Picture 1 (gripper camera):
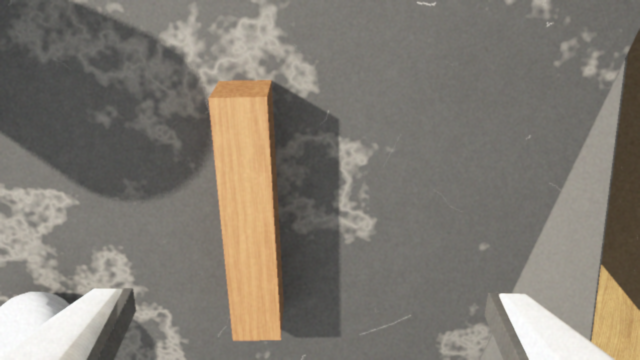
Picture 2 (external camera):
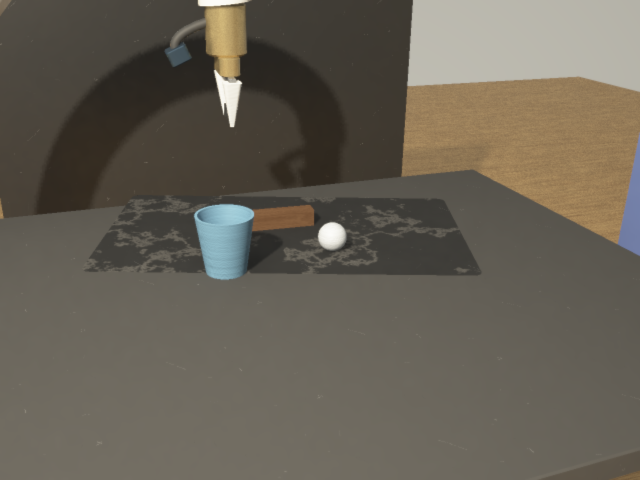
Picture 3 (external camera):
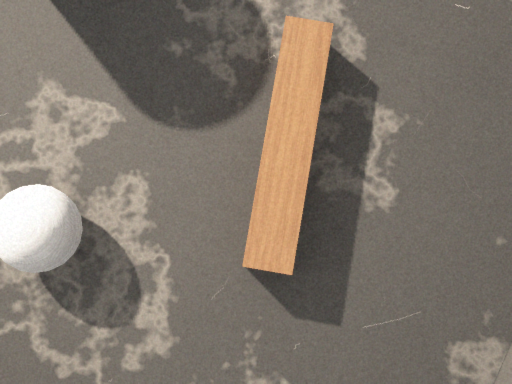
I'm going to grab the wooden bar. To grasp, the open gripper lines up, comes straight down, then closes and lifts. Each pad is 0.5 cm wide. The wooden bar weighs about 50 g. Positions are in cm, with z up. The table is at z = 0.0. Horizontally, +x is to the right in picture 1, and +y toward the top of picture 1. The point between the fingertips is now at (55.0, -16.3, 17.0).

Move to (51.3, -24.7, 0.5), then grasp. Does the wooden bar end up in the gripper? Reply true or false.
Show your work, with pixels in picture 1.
Open fingertips: (177, 239) and (308, 241)
Their height above the table: 0.5 cm
Way in: clear.
The fingers overlap it by 2.2 cm from their tips.
Width at the pads: 2.4 cm
Once gripped, the pads press on it head-on.
Weight: about 50 g
Center of mass: (251, 216), 1.9 cm horizontally from the middle of where it's gripped
The pads can hold that.
Answer: true

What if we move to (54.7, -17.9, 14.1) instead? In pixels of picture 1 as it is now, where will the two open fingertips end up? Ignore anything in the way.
(168, 279) and (437, 282)
